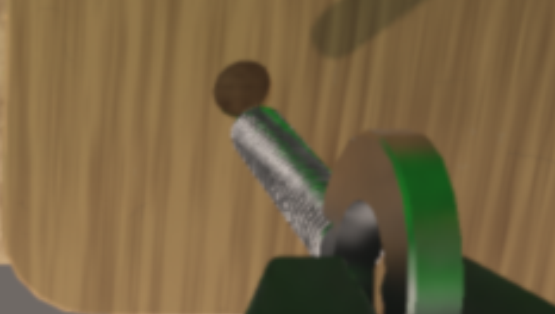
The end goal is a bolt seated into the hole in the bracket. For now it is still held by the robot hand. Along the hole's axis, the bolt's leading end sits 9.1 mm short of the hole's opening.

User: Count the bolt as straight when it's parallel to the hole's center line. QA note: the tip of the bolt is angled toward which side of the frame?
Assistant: Left
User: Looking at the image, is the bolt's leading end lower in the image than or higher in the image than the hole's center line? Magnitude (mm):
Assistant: Lower, 1.6 mm
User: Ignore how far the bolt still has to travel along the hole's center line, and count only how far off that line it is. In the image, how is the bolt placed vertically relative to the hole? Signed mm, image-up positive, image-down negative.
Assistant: -1.6 mm
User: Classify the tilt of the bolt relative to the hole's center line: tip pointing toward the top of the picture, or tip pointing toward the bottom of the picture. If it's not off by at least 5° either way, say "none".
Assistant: none
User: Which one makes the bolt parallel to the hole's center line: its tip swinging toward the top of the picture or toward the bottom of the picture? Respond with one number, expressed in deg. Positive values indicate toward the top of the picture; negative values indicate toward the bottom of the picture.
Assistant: -1
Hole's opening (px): (243, 89)
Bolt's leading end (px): (257, 131)
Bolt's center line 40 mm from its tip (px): (396, 305)
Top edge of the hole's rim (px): (246, 60)
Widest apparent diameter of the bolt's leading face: 56 px
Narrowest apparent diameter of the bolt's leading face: 49 px
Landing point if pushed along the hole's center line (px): (240, 106)
